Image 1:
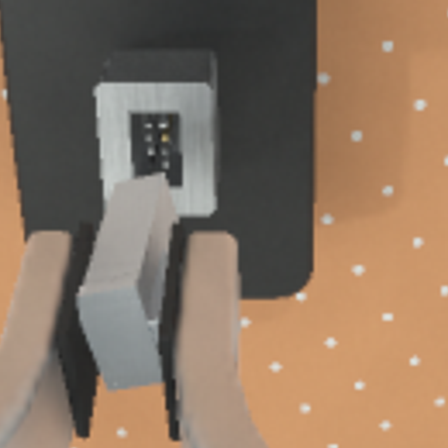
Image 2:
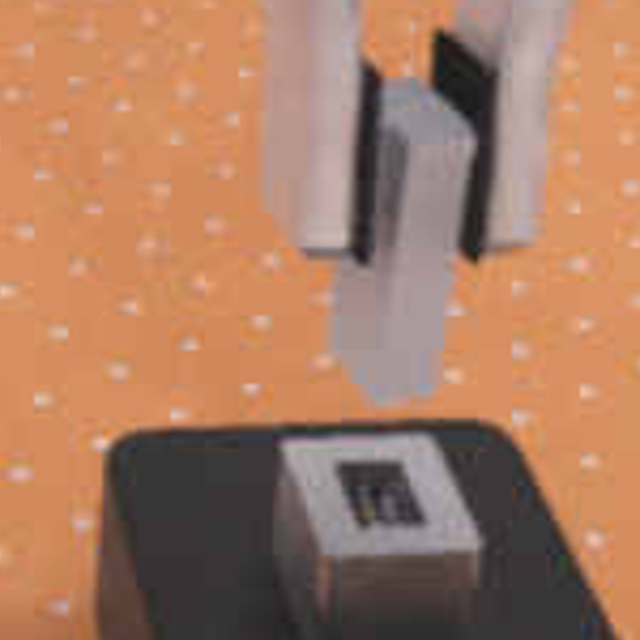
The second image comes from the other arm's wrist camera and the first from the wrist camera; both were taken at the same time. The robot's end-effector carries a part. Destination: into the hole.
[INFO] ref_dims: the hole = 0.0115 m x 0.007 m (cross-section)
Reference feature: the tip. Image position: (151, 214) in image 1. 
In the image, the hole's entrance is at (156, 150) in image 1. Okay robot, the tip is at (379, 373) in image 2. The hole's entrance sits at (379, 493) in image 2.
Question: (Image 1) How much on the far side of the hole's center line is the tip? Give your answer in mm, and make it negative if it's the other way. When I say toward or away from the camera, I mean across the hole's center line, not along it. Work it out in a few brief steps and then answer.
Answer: Image 1: tip at (151, 214), hole at (156, 150)
Image 2: tip at (379, 373), hole at (379, 493)
Let g be the gap along the axis, d the offset away from image 1's camera, and s the offset to the right in image 1
s ≈ 1.4 mm
In image 1 it looks 8.0 mm out along the axis: 0.45 g + 0.89 d - 0.01 s = 8.0
In image 2 it looks 11.3 mm out along the axis: 0.84 g + 0.55 d - 0.03 s = 11.3
Solving: g = 11.4 mm, d = 3.3 mm
Final answer: 3.3
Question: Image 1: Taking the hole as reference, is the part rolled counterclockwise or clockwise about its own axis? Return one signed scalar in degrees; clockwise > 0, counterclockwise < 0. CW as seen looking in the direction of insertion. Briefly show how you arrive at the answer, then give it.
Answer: Across its tip, its midline runs from (127, 218) to (176, 209)
Matched to the hole, that would run from (126, 213) to (176, 214)
So it's rolled about 13° counterclockwise
Final answer: -13
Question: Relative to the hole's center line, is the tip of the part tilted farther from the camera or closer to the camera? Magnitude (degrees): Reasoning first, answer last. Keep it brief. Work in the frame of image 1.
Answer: If it were straight, the part would be seen about 30° from end-on
It's seen about 29° from end-on
Its tail end leans 30 - 29 = 1° closer to the camera, so its tip points farther from the camera
Final answer: Farther, 1°
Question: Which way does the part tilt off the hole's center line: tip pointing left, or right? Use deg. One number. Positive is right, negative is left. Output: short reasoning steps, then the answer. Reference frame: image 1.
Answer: Tip at (151, 214)
20 mm back along its center line: (131, 298)
If it were straight, that would be at (132, 301)
The difference has a component of 1.9 px left
At about 8.93 px/mm, that's 1.9 / 8.93 = 0.2 mm
Its tail end leans asin(0.2 / 20) = 1° that way, so its tip points right
Final answer: 1
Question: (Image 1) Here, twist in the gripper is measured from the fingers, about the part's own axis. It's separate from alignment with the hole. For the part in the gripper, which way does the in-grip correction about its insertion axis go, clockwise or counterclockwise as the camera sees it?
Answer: clockwise
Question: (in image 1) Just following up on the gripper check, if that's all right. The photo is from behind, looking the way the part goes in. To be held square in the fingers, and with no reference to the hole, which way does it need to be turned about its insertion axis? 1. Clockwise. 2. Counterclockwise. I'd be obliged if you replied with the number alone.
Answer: 1
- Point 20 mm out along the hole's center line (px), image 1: (138, 223)
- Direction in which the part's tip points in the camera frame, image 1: [0.01, -0.44, 0.90]
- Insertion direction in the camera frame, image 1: [0.00, -0.46, 0.89]
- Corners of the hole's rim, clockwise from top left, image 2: (331, 462), (400, 459), (429, 525), (358, 528)
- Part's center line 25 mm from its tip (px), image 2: (411, 142)
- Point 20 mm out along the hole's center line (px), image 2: (402, 314)
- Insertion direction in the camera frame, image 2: [-0.08, 0.87, 0.49]
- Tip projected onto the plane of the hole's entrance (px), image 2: (366, 473)
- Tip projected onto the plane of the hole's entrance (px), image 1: (161, 173)
